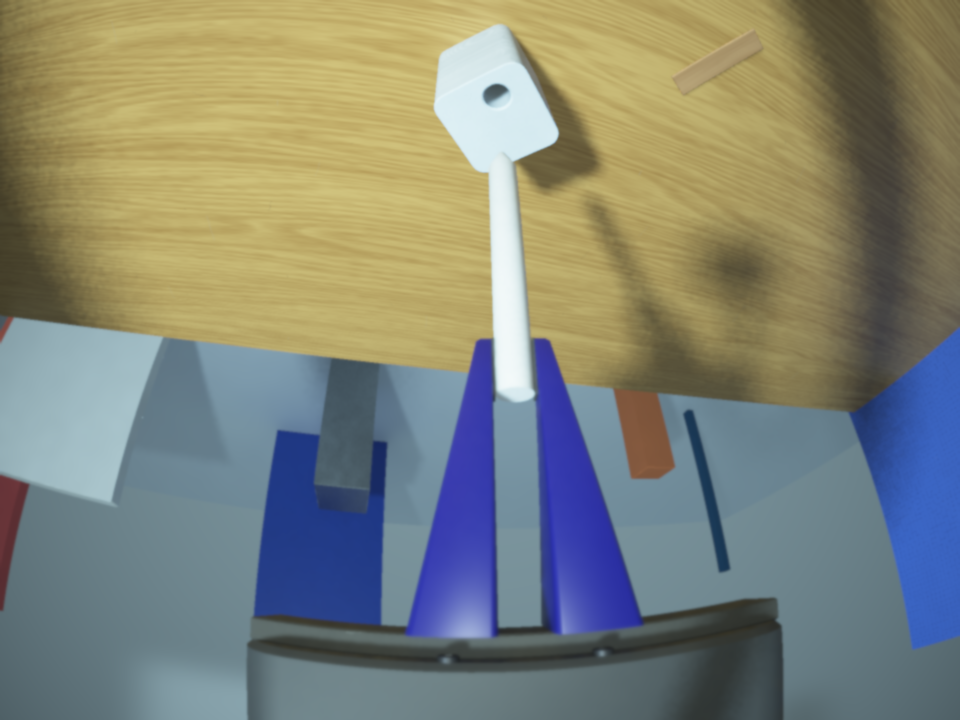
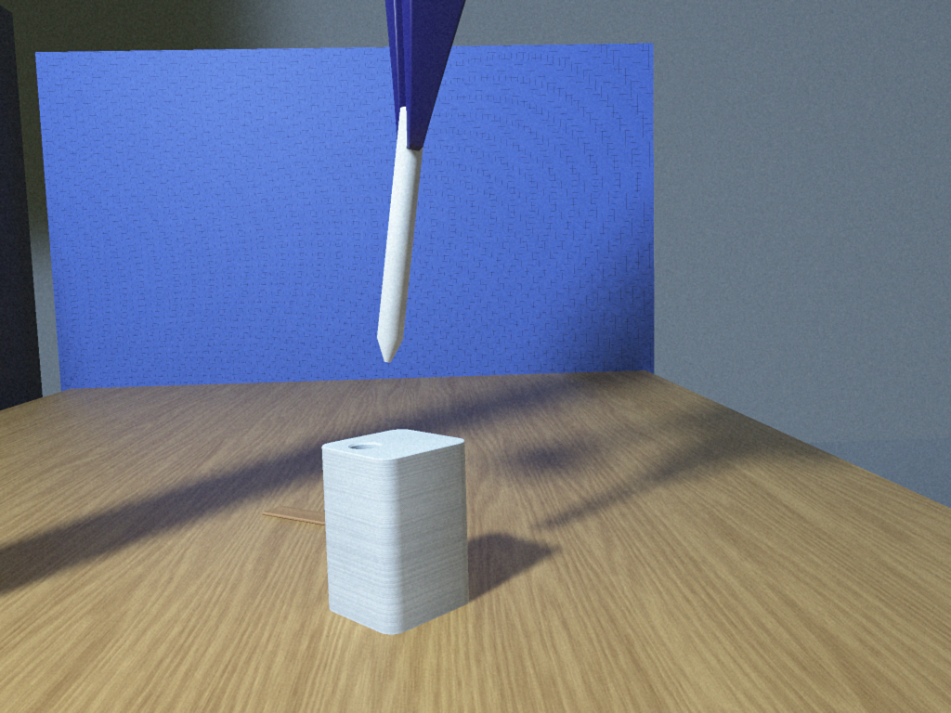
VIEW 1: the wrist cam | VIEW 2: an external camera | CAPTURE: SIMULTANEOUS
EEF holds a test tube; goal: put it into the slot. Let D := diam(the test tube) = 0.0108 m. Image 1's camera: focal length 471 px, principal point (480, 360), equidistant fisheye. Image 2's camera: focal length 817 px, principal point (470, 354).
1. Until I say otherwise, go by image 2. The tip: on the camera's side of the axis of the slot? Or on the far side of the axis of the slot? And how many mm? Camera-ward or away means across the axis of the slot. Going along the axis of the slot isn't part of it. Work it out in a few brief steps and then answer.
Image 2: tip at (387, 361), slot at (365, 445)
Image 1: tip at (501, 154), slot at (497, 97)
Let g be the gap along the axis, d the offset away from image 2's camera, and s the offset to the right in image 2
s ≈ 10.7 mm
In image 2 it looks 34.1 mm out along the axis: 0.98 g + 0.2 d = 34.1
In image 1 it looks -2.3 mm across the axis (right is positive): 0.94 d - 0.35 s = -2.3
Solving: g = 34.5 mm, d = 1.5 mm
Final answer: Far side, 1.5 mm

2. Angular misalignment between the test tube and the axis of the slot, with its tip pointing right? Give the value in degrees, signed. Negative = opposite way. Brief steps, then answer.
Tip at (387, 361)
50 mm back along its center line: (400, 241)
If it were straight, that would be at (383, 240)
The difference has a component of 16.8 px right
At about 2.45 px/mm, that's 16.8 / 2.45 = 6.9 mm
Its rear end leans asin(6.9 / 50) = 8° that way, so its tip points left
Final answer: -8
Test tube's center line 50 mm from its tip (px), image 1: (507, 246)
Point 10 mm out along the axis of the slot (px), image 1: (498, 105)
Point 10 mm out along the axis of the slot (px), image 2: (364, 422)
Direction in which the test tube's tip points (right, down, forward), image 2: [-0.11, 0.99, 0.09]
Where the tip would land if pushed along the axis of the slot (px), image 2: (390, 443)
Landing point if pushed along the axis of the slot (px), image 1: (495, 117)
